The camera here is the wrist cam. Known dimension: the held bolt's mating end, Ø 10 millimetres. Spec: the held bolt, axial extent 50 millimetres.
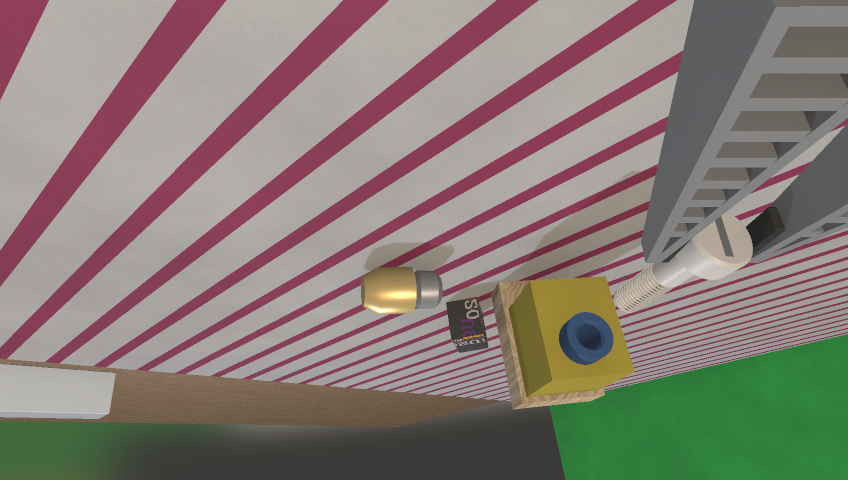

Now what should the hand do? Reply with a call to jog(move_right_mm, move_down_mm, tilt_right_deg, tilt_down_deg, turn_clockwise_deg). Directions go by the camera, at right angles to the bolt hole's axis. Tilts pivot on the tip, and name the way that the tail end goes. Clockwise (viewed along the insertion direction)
jog(6.1, -1.5, -3, 0, 0)

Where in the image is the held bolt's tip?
[625, 300]

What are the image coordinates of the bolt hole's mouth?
[590, 335]

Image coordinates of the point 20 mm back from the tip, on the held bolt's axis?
[658, 278]

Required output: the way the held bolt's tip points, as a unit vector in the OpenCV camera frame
[-0.18, 0.46, 0.87]

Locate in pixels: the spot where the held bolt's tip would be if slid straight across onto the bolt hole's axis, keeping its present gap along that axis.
[641, 297]

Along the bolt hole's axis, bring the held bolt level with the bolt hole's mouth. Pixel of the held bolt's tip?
[577, 337]

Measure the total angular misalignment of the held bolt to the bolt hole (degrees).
3°
